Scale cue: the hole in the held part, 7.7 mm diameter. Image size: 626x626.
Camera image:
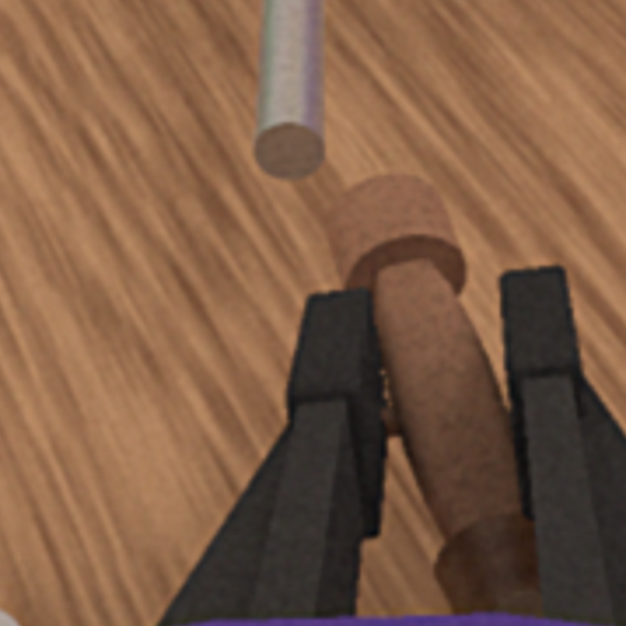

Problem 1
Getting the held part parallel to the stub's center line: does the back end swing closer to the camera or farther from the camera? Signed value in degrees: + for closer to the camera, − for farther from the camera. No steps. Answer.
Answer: 2

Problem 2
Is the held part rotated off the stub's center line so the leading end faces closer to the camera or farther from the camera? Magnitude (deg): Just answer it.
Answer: closer, 2 degrees

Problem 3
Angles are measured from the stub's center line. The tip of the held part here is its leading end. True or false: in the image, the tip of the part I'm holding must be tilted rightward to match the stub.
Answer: True
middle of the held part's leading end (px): (385, 219)
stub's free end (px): (289, 152)
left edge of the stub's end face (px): (253, 152)
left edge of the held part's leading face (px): (325, 227)
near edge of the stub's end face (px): (288, 122)
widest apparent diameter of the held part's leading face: 122 px
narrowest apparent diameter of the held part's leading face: 90 px
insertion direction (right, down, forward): [-0.03, -0.68, 0.73]
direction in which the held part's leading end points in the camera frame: [-0.22, -0.69, 0.69]
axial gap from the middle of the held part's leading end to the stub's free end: 10.2 mm
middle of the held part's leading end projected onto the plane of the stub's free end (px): (383, 157)
